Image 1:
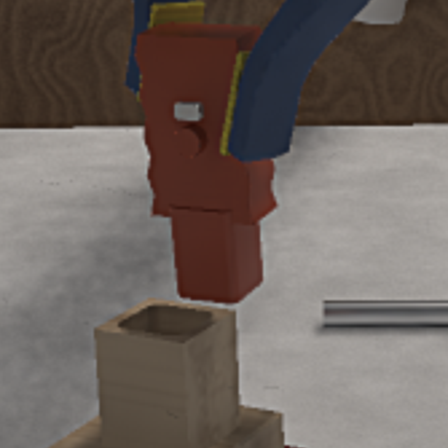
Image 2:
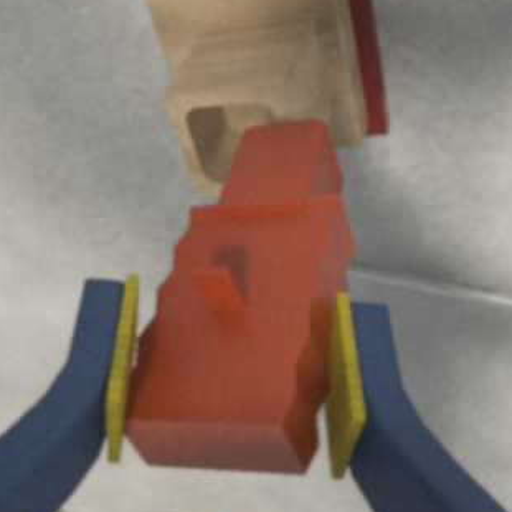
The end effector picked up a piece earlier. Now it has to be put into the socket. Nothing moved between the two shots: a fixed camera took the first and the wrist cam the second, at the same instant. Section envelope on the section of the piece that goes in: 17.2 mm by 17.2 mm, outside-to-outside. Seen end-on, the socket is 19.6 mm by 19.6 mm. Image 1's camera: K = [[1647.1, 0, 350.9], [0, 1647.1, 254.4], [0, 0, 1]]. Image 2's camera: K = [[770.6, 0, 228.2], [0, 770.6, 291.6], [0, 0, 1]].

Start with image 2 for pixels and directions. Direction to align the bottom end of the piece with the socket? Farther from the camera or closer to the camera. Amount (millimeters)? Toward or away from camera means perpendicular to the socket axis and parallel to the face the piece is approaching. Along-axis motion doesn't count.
9.8 mm farther
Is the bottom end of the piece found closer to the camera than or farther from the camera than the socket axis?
closer
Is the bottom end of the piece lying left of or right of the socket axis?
right
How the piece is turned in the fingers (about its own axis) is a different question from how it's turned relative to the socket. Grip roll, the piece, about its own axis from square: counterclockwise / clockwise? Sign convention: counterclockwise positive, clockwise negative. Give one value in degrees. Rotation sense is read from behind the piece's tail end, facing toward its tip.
+25
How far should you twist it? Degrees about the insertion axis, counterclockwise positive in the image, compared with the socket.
-3
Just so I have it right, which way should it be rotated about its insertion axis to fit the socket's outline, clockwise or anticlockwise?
Clockwise
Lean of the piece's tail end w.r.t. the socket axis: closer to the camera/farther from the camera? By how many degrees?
4° farther
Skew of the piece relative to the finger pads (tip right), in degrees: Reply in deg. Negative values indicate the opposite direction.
+12
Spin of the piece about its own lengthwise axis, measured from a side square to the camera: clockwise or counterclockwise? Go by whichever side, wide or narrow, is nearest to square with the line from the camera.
counterclockwise
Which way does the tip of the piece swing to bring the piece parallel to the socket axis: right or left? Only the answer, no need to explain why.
right
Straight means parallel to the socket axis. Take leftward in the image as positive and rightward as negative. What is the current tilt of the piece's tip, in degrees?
2°
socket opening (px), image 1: x=165, y=319
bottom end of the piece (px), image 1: x=221, y=289
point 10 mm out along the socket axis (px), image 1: x=163, y=281
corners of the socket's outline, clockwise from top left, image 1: x=111, y=326, x=153, y=302, x=219, y=312, x=178, y=337
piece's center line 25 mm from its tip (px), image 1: x=213, y=193
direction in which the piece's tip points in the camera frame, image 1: [0.05, 0.93, 0.36]
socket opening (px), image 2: x=236, y=145
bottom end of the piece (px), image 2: x=294, y=156
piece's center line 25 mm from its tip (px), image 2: x=267, y=246
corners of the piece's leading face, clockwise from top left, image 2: x=242, y=127, x=324, y=116, x=344, y=183, x=267, y=191
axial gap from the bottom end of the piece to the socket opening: 9.3 mm
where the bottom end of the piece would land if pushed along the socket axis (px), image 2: x=303, y=129
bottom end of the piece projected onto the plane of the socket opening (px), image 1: x=222, y=324
